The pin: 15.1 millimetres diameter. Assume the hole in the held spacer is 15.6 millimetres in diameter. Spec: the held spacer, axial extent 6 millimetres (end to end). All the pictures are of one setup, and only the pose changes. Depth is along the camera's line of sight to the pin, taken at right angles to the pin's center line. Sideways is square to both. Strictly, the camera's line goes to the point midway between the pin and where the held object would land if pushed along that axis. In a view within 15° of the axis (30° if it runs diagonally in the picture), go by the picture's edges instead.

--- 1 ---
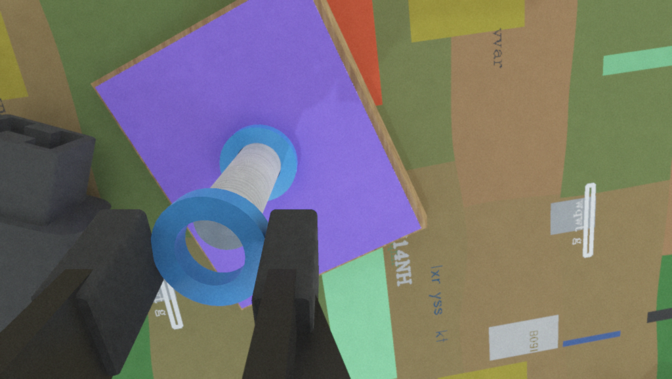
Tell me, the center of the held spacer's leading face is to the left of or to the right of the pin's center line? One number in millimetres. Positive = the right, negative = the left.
1.2

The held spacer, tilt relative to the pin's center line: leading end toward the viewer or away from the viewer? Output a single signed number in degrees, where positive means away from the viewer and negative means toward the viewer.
-4

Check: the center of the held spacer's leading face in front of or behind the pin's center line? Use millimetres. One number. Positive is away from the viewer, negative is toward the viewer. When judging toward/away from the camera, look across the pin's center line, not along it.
2.2
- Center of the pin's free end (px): (224, 221)
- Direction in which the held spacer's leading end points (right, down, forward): [0.10, -0.34, 0.93]
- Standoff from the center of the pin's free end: 6.2 mm

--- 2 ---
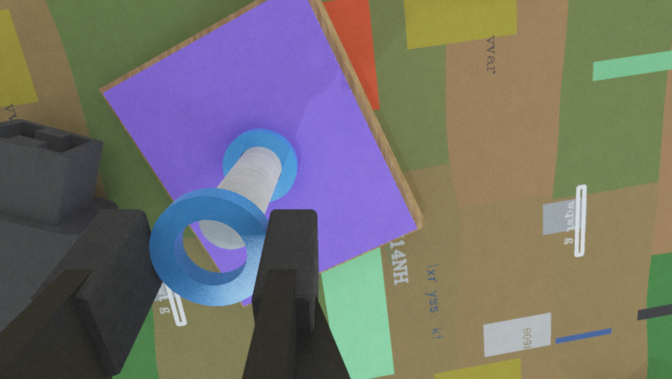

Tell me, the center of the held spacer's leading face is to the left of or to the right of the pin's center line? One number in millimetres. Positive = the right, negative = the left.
0.0

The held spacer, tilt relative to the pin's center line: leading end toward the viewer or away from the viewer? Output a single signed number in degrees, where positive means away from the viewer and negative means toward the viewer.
0

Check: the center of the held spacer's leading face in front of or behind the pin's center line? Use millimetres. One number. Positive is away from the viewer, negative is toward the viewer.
0.0
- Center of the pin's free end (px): (228, 222)
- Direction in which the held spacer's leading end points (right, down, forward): [0.00, -0.33, 0.94]
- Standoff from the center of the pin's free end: 11.5 mm

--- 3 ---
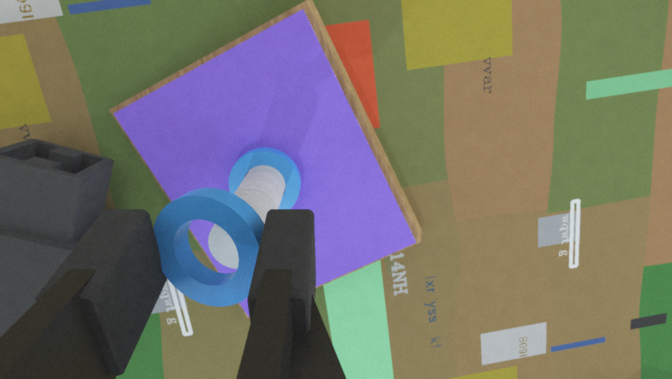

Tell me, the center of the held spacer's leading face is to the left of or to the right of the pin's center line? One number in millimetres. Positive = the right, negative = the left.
-4.0

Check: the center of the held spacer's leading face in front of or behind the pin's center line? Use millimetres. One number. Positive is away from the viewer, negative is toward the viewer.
-6.5
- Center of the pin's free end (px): (236, 243)
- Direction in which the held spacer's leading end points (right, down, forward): [0.26, -0.32, 0.91]
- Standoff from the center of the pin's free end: 15.2 mm

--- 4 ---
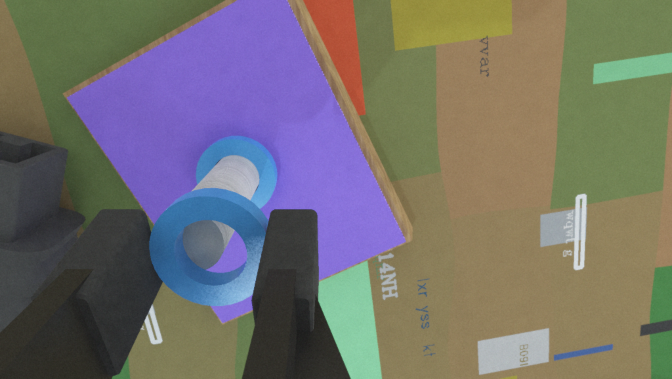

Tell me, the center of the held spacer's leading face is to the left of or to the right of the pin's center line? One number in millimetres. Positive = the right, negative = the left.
5.0

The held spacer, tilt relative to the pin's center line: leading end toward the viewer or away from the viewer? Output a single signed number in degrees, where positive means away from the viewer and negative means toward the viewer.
0

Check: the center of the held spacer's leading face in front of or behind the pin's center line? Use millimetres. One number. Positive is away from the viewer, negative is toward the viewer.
-3.5
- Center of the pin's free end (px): (190, 242)
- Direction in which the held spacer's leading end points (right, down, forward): [0.00, -0.33, 0.94]
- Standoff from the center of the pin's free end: 0.2 mm

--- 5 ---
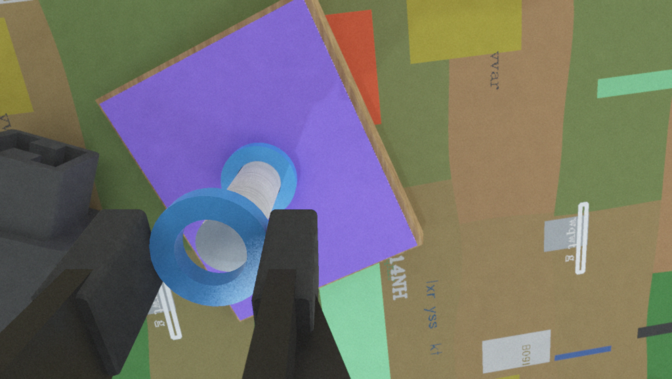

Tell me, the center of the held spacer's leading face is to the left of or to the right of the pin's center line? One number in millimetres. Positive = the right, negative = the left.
-2.0

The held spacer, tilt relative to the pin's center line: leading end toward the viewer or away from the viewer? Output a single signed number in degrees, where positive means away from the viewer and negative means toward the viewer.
0

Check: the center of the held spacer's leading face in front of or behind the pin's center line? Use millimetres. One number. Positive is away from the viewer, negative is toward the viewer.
-3.5
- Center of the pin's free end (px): (226, 244)
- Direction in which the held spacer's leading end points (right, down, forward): [0.01, -0.33, 0.95]
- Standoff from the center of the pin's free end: 7.2 mm

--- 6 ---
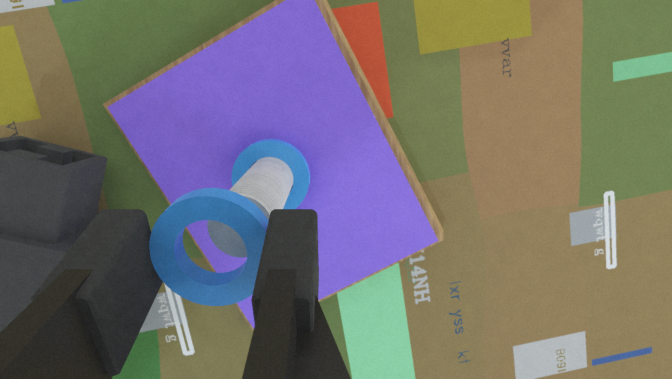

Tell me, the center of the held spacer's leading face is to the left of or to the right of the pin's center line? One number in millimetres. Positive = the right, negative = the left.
-4.7

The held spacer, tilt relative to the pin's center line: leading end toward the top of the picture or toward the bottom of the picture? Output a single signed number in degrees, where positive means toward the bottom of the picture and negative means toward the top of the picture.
-5

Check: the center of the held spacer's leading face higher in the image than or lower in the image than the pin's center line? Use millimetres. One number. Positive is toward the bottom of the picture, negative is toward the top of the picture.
2.7
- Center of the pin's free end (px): (240, 227)
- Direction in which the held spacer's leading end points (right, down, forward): [0.00, -0.33, 0.94]
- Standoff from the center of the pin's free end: 2.7 mm

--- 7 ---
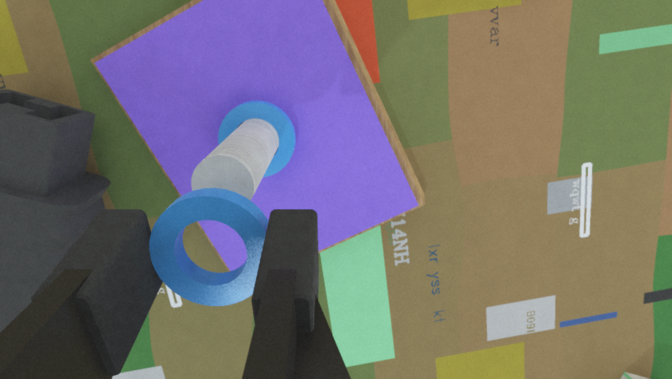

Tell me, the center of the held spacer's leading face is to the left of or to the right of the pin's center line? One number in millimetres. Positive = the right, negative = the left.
0.3

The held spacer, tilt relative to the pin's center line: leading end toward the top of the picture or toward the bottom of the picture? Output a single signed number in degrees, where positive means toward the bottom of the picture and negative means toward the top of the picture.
0

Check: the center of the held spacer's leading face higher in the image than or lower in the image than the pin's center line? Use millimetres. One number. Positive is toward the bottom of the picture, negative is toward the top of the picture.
10.1
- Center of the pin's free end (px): (222, 185)
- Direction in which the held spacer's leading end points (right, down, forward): [0.00, -0.33, 0.94]
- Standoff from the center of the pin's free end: 10.1 mm

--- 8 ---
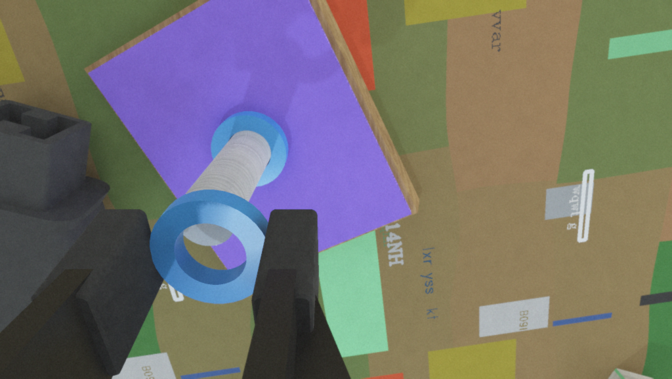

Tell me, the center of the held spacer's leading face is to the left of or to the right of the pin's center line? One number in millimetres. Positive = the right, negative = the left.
5.1

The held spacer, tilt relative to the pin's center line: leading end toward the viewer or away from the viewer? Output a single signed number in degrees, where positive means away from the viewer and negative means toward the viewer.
0

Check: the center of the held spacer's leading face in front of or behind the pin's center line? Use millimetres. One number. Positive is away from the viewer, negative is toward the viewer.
-3.3
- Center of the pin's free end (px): (204, 219)
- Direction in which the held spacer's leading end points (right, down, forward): [0.04, -0.43, 0.90]
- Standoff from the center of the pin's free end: 9.9 mm
